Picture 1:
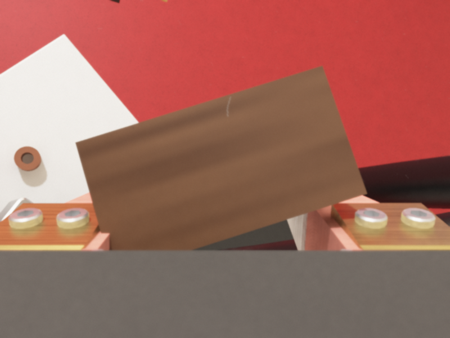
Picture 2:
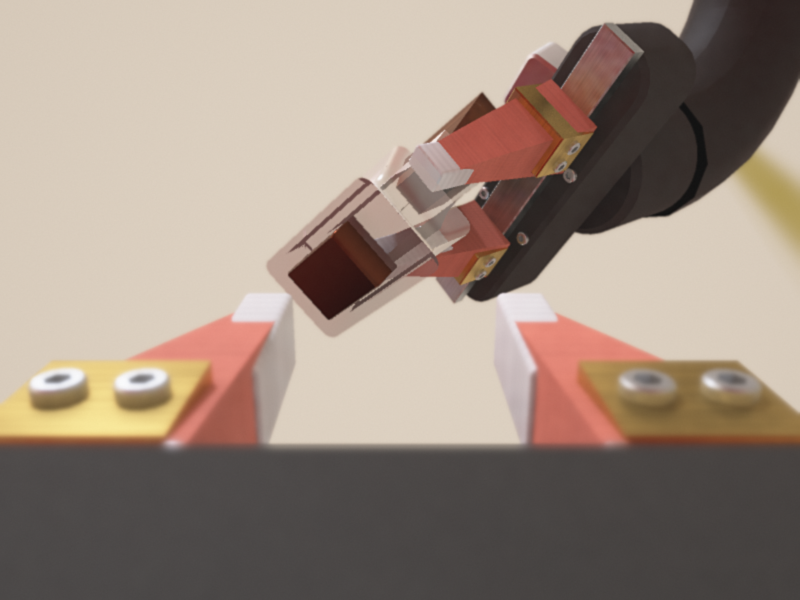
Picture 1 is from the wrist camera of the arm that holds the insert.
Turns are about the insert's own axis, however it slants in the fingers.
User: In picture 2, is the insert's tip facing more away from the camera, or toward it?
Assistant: Toward
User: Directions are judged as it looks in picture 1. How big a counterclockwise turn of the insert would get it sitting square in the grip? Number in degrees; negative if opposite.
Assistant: -17.6
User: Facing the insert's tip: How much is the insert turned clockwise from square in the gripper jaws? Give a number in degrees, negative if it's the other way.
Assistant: 17.6
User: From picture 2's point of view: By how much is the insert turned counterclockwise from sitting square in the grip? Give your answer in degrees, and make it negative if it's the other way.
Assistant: -17.6
